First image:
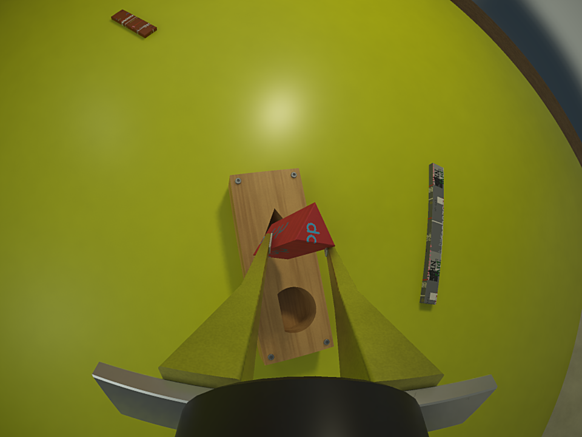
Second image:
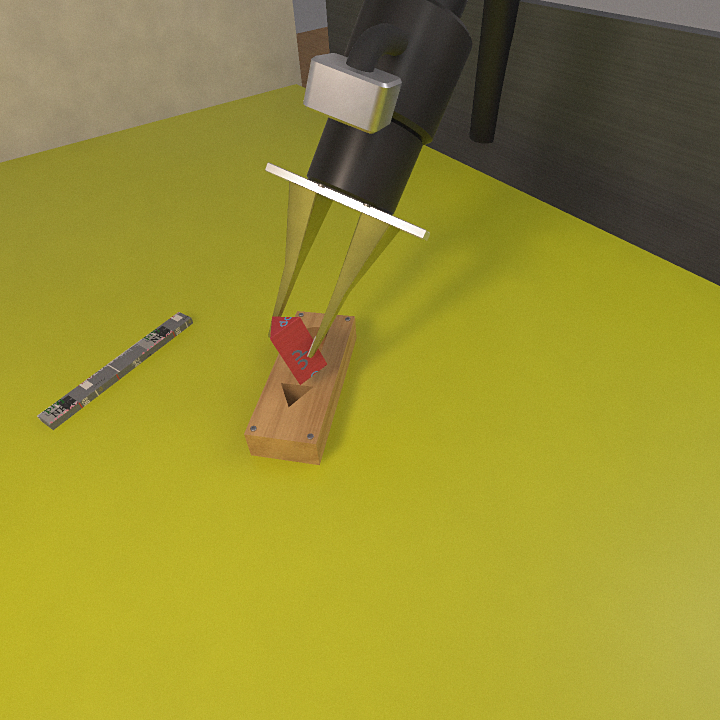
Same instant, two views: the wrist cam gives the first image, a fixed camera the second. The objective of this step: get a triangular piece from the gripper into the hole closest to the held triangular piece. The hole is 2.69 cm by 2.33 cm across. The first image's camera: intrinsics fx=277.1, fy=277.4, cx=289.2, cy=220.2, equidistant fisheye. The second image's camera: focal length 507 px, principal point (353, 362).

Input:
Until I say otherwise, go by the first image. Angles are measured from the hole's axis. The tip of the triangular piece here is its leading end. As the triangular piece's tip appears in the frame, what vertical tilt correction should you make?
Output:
Tip tilted up

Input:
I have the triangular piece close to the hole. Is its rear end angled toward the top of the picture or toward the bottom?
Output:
Top

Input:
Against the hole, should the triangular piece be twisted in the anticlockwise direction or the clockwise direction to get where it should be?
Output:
anticlockwise

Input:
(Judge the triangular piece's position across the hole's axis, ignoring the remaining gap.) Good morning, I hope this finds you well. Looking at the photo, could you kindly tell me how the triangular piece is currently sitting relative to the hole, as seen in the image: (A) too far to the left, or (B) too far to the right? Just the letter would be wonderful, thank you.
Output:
A

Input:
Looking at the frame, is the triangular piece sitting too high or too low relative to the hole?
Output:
Too low

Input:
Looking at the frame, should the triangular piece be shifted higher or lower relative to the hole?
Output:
Higher

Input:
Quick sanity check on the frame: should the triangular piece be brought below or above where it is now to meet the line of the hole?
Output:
Above

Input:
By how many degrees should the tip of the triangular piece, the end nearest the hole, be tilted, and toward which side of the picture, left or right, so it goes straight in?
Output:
17° to the right
